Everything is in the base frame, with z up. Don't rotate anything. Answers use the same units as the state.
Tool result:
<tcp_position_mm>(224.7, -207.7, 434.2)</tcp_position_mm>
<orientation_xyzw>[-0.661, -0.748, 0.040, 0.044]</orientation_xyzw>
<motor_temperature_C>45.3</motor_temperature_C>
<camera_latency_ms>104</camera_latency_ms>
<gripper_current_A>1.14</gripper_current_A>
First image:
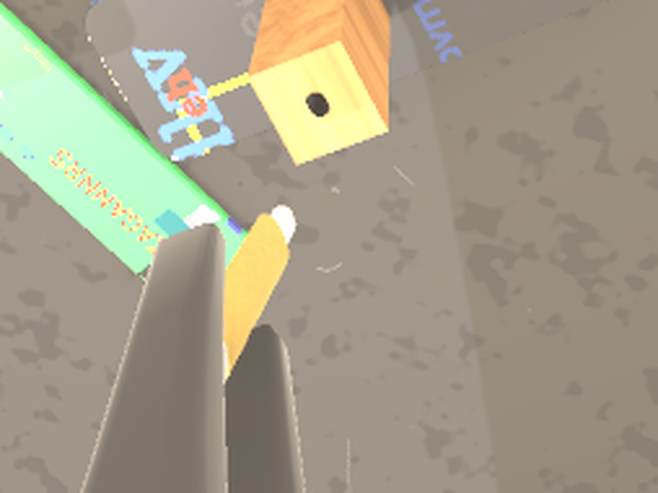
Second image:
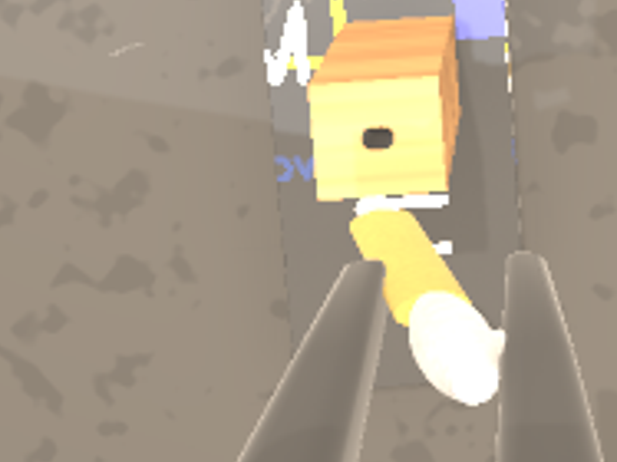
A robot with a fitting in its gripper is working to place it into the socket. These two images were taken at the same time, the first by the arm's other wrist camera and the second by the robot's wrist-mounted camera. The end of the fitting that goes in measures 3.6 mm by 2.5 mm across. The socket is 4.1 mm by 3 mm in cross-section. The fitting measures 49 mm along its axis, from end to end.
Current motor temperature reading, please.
45.3 C
